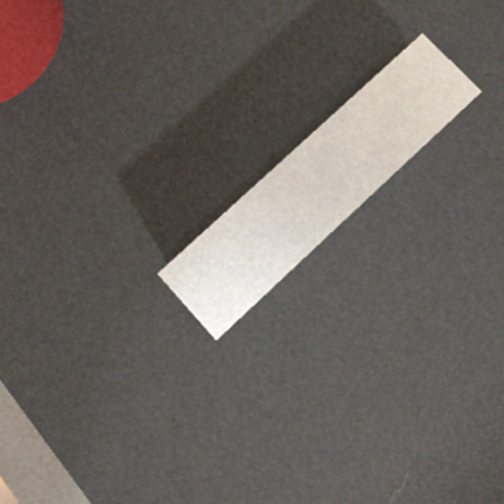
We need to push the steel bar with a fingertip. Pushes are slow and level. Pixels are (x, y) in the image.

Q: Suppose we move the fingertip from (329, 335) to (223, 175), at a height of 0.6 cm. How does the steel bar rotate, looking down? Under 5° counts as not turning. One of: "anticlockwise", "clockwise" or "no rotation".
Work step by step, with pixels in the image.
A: In the image, it goes mostly up.
The center of mass is at (318, 187). Projected to the push's height, it's at (315, 191).
The push's line passes left of the center of mass.
Pushing up, left of the center of mass, turns it clockwise.
Answer: clockwise
